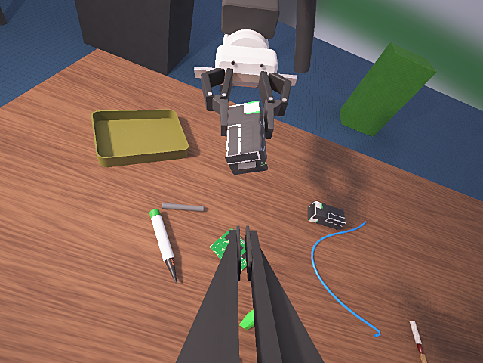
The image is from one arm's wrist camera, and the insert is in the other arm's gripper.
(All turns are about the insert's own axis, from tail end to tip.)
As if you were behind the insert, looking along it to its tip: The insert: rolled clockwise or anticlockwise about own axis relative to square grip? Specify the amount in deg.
19° clockwise
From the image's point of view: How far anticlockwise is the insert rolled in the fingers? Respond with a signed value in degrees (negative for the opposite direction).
19
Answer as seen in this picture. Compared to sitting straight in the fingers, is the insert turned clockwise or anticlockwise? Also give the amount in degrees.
19° anticlockwise
